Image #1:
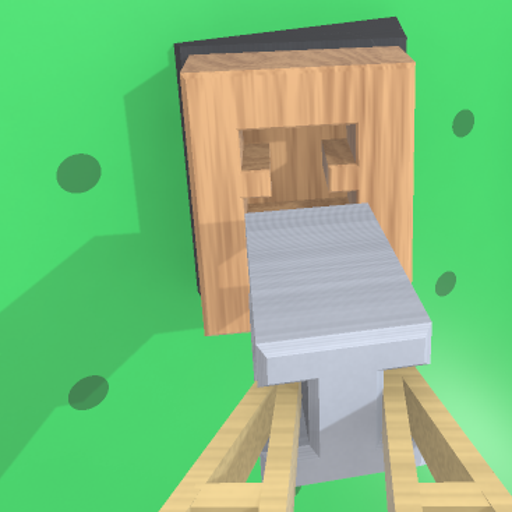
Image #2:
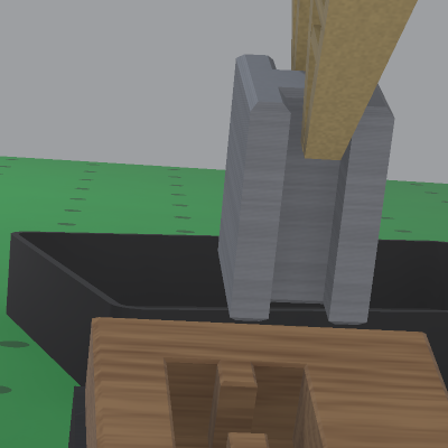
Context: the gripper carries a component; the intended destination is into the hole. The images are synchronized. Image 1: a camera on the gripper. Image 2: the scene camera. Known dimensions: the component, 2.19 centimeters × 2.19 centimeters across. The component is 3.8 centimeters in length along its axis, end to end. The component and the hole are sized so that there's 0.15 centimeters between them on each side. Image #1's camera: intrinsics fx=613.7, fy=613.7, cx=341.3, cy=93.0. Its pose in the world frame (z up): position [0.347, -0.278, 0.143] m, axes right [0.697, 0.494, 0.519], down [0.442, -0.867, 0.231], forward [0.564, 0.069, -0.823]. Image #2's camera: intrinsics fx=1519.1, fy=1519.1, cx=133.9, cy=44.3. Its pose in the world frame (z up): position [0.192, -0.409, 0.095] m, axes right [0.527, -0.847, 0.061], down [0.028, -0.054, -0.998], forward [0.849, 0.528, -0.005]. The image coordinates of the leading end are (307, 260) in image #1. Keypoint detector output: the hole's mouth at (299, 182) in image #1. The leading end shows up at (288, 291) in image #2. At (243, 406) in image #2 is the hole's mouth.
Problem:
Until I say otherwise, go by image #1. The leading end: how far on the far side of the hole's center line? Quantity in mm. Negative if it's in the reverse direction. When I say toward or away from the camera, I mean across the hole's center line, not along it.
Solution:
+4.7

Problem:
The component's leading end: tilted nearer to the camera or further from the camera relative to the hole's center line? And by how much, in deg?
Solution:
Further, 1 degree

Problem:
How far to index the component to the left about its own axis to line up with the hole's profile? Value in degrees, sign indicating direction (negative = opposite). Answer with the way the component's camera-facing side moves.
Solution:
+1

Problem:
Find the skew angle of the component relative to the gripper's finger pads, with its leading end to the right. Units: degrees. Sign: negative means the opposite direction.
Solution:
-11
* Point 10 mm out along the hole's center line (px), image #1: (302, 202)
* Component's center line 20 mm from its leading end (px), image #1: (325, 326)
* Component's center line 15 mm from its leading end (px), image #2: (298, 210)
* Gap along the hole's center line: 24.0 mm
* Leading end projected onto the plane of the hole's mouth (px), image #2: (270, 408)
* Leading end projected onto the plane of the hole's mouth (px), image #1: (300, 201)
